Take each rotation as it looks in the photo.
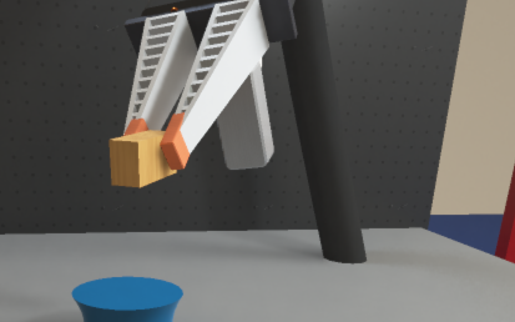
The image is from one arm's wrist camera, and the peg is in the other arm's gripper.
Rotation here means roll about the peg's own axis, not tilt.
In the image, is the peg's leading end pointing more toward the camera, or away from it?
Toward

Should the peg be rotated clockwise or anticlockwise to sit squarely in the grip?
Anticlockwise
